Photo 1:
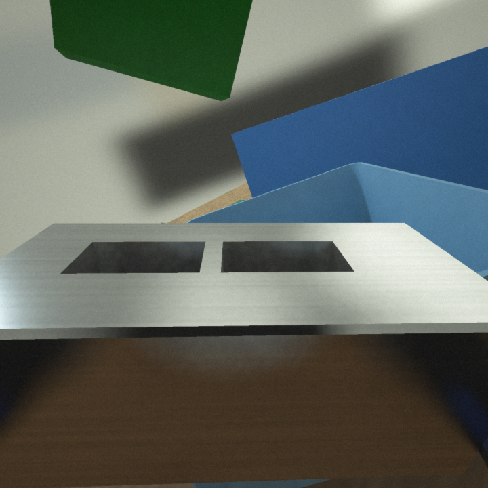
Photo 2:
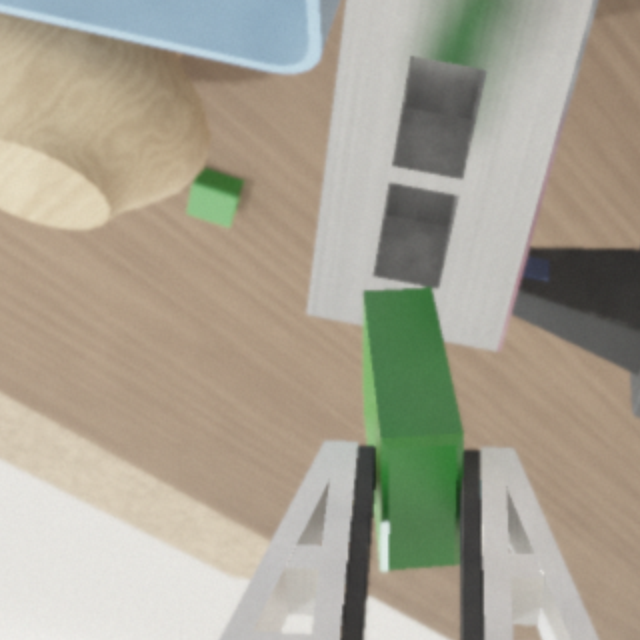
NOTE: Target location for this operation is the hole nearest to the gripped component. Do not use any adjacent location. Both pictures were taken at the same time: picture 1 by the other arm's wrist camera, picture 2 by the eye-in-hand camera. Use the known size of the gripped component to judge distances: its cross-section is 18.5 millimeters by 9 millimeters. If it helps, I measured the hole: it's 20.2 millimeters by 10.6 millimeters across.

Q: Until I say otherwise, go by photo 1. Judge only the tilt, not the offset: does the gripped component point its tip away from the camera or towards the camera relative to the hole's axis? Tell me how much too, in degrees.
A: 15 degrees away
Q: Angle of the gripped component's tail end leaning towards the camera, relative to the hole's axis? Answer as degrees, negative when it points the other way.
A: 15
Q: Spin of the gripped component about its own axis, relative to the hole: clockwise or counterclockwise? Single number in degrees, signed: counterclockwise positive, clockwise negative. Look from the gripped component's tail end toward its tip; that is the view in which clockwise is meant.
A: 8
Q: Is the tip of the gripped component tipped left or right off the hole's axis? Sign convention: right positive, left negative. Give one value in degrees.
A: -11
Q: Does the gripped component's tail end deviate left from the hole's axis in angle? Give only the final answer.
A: no
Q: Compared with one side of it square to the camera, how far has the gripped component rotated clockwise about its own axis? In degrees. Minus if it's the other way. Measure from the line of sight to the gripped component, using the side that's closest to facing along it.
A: 5
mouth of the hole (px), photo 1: [140, 255]
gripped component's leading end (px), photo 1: [152, 75]
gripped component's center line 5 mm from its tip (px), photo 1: [156, 27]
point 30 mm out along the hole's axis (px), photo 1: [104, 31]
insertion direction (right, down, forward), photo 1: [-0.01, 0.90, 0.44]
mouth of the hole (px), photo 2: [414, 237]
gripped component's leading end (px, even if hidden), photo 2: [396, 345]
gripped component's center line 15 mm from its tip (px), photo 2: [408, 419]
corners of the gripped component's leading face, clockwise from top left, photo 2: [368, 292], [425, 289], [423, 395], [369, 399]
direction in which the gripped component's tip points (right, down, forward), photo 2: [-0.11, -0.38, 0.92]
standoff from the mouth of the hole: 25.6 mm
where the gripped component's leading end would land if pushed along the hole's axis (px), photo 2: [420, 213]
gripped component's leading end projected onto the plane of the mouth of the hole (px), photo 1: [172, 256]
